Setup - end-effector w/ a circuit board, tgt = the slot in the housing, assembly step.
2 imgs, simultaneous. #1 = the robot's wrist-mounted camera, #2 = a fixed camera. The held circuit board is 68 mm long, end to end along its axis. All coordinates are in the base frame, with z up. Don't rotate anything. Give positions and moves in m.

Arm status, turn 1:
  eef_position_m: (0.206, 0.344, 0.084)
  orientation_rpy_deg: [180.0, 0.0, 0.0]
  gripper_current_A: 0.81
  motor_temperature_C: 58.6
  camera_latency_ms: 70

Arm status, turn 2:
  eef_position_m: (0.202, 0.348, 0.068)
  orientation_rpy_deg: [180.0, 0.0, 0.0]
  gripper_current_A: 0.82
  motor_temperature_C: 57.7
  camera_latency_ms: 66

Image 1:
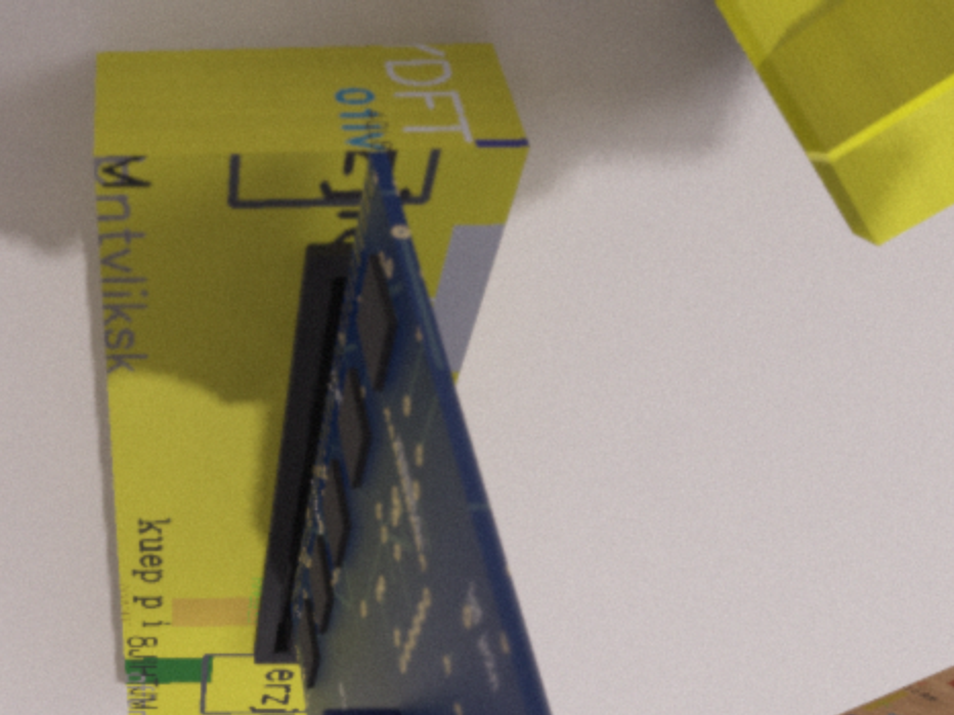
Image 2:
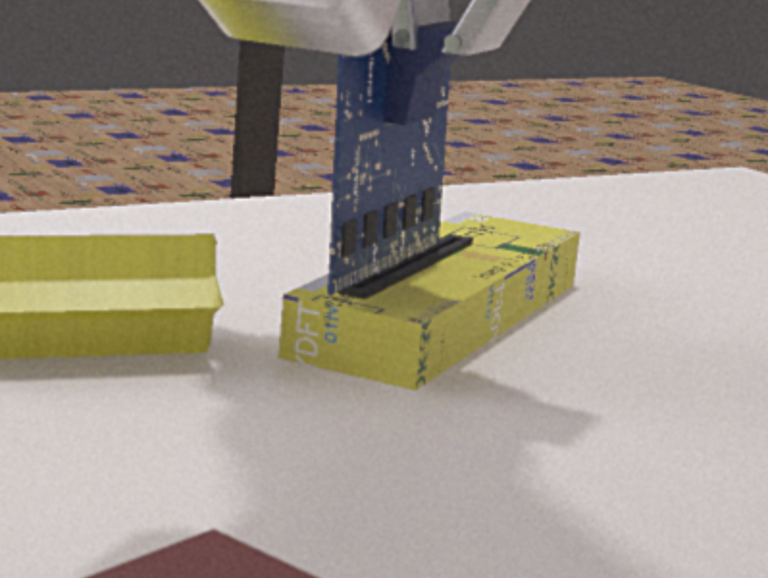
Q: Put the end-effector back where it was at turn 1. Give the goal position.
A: (0.206, 0.344, 0.084)

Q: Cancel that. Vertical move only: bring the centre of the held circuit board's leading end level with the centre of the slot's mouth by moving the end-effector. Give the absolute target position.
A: (0.202, 0.348, 0.067)

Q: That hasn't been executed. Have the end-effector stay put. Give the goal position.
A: (0.202, 0.348, 0.068)
